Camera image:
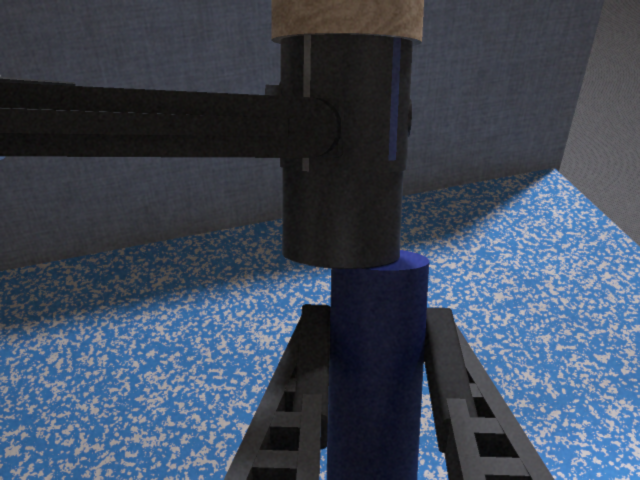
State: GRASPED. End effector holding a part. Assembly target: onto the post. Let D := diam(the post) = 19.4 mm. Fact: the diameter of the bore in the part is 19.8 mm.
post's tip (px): (380, 258)
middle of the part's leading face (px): (340, 254)
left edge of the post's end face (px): (331, 256)
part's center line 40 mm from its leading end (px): (346, 48)
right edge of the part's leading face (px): (399, 256)
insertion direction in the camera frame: [-0.02, 0.98, 0.20]
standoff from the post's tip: 0.2 mm
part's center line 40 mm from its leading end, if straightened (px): (346, 48)
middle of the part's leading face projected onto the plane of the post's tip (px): (340, 255)
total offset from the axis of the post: 8.0 mm
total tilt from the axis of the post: 0°
